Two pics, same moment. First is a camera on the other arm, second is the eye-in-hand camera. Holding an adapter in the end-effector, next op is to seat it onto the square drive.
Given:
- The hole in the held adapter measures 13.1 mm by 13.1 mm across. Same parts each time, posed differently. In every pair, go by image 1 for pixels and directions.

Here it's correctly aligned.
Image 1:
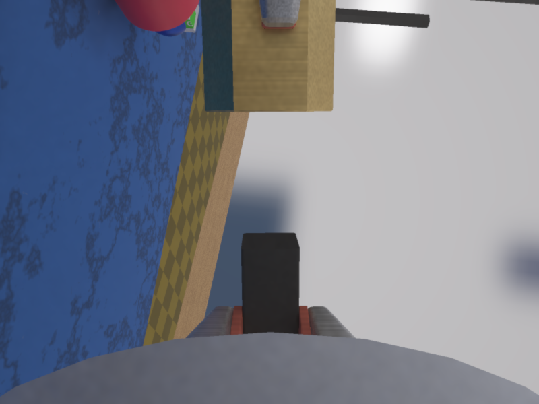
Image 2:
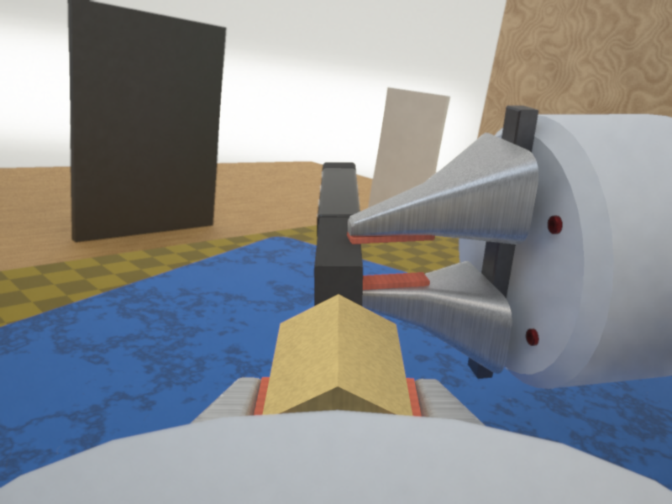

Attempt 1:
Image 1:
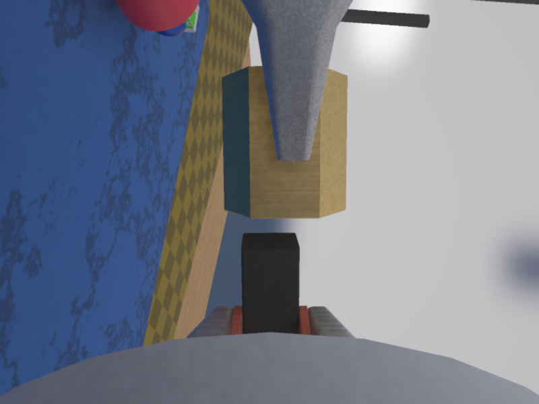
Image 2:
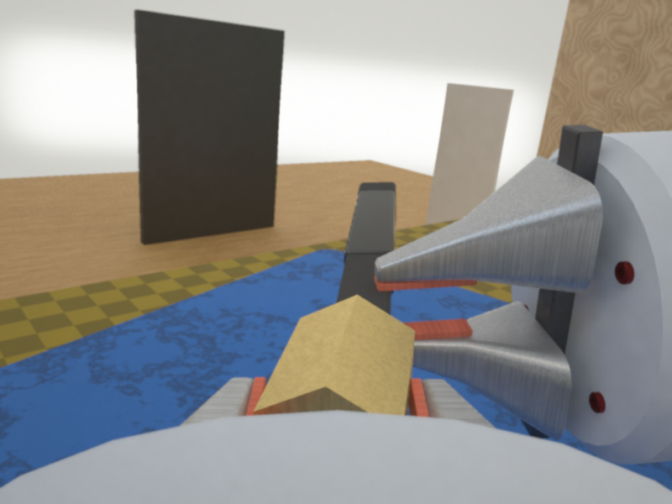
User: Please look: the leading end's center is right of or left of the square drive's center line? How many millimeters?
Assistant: Right, 3.4 mm
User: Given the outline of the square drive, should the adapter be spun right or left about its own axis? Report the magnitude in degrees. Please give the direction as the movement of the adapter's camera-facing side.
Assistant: Right, 3°
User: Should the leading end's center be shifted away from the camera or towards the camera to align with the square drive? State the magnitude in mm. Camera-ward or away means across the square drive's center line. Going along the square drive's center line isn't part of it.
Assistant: Towards, 0.4 mm
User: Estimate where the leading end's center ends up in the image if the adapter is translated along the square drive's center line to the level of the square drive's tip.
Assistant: (284, 239)

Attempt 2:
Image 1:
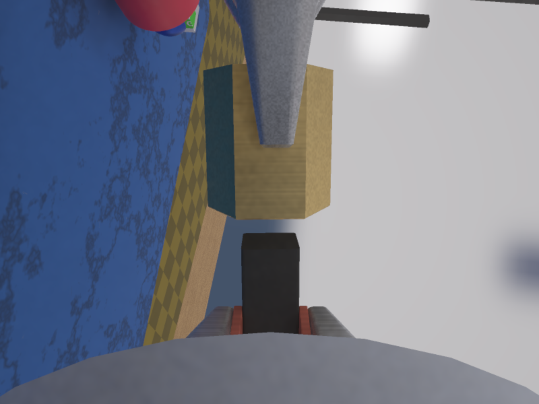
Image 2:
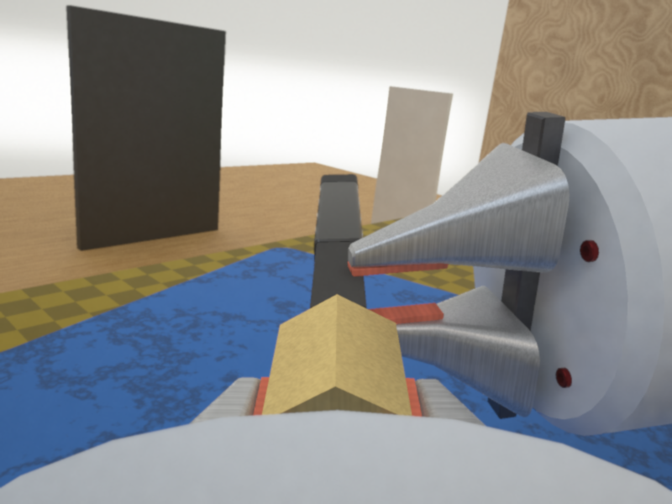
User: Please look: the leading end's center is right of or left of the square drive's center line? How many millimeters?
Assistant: Left, 0.1 mm
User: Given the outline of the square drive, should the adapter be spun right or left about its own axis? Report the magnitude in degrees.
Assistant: 0°
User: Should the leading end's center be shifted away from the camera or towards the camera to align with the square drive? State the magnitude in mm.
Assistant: 0.0 mm
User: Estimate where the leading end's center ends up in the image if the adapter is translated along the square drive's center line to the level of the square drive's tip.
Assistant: (269, 240)

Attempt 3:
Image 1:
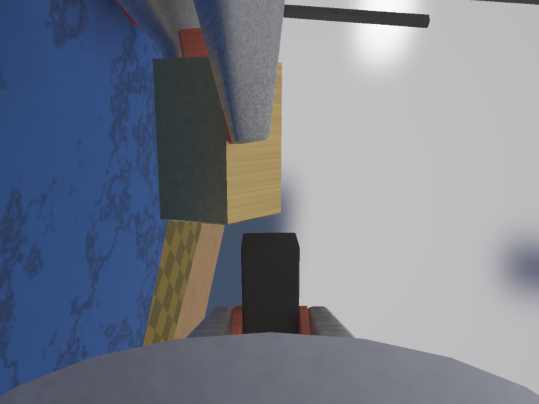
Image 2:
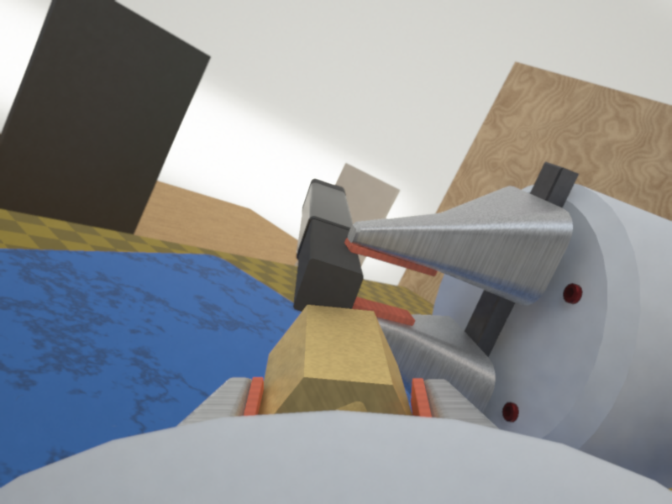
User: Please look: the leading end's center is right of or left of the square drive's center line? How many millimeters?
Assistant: Left, 11.2 mm
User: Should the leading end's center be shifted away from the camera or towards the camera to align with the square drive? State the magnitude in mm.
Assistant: Away, 4.4 mm
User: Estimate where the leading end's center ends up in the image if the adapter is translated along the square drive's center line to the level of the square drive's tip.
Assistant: (219, 247)

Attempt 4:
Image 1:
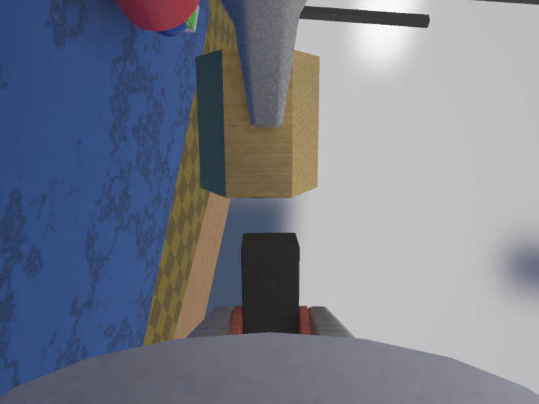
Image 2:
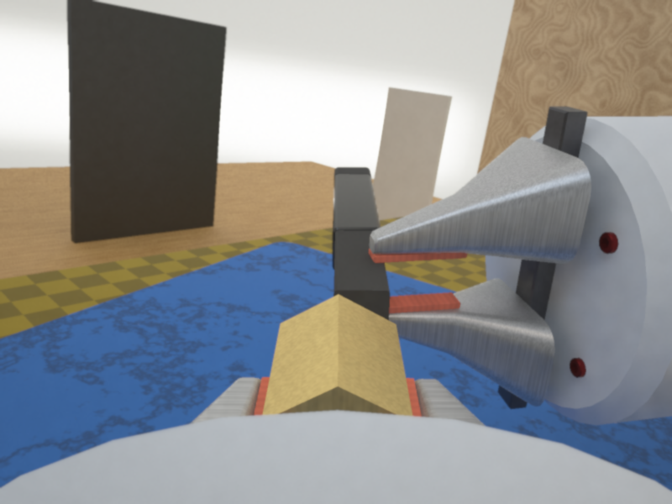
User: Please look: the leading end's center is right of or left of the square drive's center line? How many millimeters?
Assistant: Left, 2.4 mm
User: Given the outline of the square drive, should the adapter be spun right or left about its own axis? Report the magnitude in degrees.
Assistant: 0°
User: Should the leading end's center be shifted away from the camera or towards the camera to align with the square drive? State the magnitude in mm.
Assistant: Towards, 5.3 mm
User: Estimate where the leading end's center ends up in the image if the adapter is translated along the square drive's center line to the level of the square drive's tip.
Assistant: (259, 234)
